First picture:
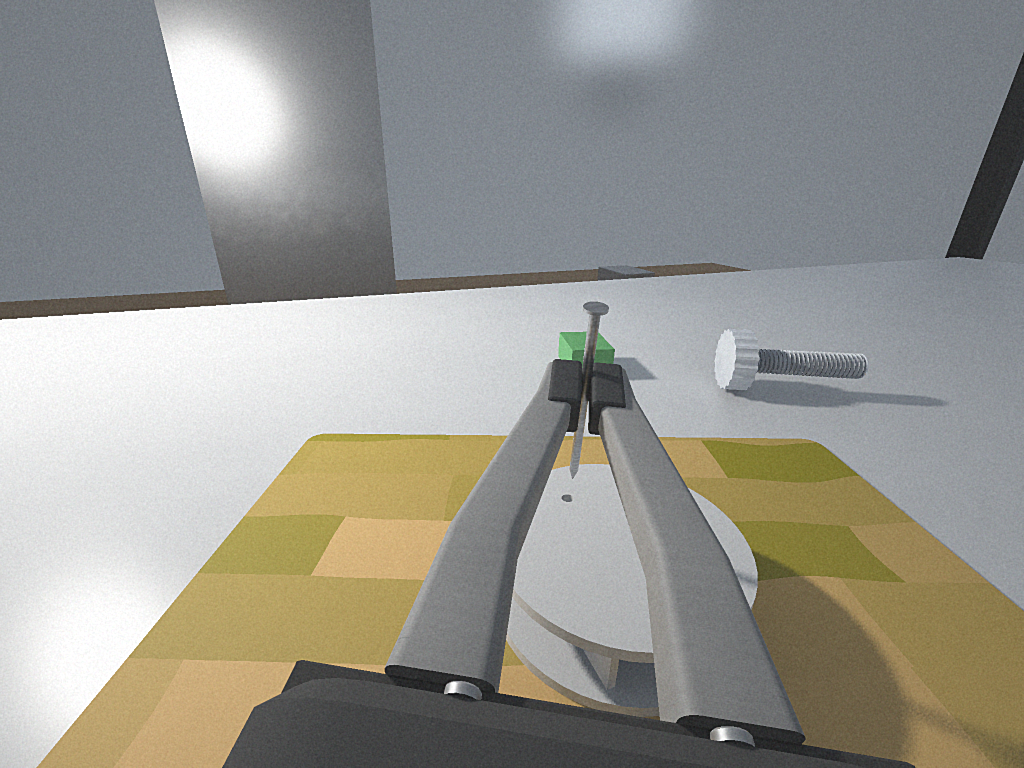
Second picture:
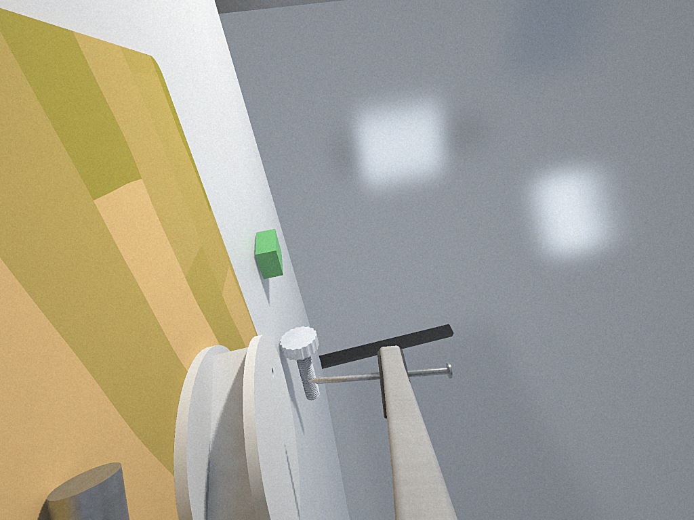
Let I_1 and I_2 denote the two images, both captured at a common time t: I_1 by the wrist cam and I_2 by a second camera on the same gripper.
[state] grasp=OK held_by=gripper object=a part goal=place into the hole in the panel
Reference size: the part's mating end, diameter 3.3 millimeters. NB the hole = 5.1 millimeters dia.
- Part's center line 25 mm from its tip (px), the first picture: (579, 428)

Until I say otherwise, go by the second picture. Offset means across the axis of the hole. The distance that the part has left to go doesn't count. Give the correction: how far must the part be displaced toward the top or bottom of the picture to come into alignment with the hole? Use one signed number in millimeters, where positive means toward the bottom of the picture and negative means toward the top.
-8 mm

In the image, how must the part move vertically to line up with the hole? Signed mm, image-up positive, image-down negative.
+8 mm
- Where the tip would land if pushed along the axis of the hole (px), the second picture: (272, 390)

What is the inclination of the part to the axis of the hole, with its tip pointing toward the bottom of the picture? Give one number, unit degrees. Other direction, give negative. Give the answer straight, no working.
-8.9

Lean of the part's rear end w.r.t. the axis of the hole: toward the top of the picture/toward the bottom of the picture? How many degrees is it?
8.9° down
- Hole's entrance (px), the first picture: (567, 498)
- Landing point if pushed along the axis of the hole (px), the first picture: (569, 516)
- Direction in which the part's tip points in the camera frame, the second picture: [-0.99, 0.10, 0.06]
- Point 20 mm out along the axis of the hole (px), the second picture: (310, 363)
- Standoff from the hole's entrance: 18 mm
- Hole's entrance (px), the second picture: (272, 372)

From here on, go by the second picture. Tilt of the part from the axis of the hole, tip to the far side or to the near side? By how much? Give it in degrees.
7.5° to the far side

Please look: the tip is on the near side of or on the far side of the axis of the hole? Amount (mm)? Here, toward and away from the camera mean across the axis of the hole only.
8 mm to the near side

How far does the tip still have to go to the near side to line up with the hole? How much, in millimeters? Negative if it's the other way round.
-8
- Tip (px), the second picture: (308, 381)
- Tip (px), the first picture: (572, 478)
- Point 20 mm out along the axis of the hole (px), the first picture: (570, 457)
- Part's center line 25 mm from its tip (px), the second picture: (357, 377)

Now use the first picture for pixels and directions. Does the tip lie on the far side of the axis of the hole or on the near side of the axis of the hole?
Near side

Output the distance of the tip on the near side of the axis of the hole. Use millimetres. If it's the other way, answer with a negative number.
12

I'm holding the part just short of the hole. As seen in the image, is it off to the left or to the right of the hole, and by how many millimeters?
To the right, 1 mm

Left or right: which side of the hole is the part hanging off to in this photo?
right
